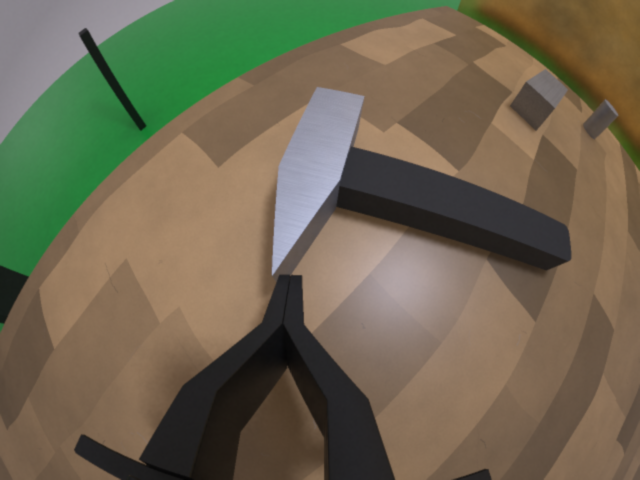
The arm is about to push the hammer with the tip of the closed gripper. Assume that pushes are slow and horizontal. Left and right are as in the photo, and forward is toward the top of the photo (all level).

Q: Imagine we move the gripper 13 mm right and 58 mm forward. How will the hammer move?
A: It slides, and turns clockwise by about 20° (seen from above).

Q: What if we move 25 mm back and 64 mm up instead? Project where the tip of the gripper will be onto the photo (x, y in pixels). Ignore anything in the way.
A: (248, 406)

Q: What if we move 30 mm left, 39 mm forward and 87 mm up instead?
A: (131, 32)
